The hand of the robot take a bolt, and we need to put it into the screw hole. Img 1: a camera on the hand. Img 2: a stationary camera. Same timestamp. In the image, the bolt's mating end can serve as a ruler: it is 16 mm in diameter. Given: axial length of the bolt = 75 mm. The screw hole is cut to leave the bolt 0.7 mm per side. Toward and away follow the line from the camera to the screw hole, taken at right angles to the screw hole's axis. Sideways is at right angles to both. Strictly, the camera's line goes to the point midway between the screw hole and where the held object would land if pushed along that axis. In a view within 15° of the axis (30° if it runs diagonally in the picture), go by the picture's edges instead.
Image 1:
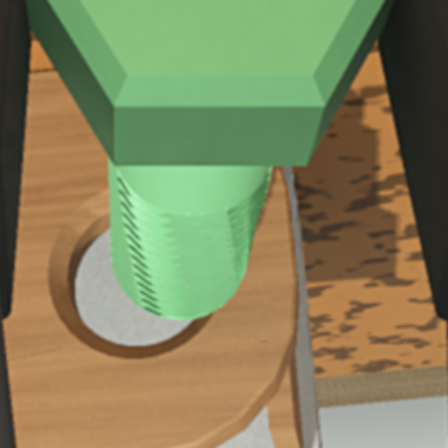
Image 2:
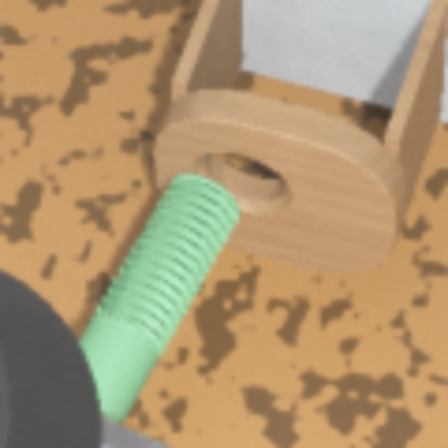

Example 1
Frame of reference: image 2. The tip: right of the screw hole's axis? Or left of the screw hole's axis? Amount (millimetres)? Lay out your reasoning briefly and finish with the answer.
Tip at (207, 196), screw hole at (242, 183)
Gap along the axis ≈ 5.1 mm
Pushed straight in, it lands at (215, 175)
Its miss has a component of 28.1 px left
Scale that way ≈ 4.98 px/mm
Offset = 28.1 / 4.98 = 5.6 mm
Answer: left, 5.6 mm

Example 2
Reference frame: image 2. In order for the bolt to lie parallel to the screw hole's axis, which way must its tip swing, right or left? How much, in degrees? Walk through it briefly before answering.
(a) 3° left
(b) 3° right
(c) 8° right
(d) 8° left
Tip at (207, 196)
30 mm back along its center line: (139, 314)
If it were straight, that would be at (160, 320)
The difference has a component of 21.7 px left
At about 5.08 px/mm, that's 21.7 / 5.08 = 4.3 mm
Its tail end leans asin(4.3 / 30) = 8° that way, so its tip points right
Answer: d

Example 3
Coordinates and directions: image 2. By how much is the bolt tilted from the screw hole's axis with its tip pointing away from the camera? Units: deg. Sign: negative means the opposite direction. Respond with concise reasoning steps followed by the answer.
Tip at (207, 196)
30 mm back along its center line: (139, 314)
If it were straight, that would be at (160, 320)
The difference has a component of 2.6 px farther from the camera
At about 2.35 px/mm, that's 2.6 / 2.35 = 1.1 mm
Its tail end leans asin(1.1 / 30) = 2° that way, so its tip points closer to the camera
Answer: -2
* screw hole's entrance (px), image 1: (136, 269)
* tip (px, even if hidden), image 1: (179, 255)
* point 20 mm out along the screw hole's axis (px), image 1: (110, 217)
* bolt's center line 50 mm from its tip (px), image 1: (199, 79)
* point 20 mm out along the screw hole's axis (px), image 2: (211, 265)
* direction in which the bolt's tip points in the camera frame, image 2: [0.45, -0.81, 0.39]
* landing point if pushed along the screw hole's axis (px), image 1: (184, 268)
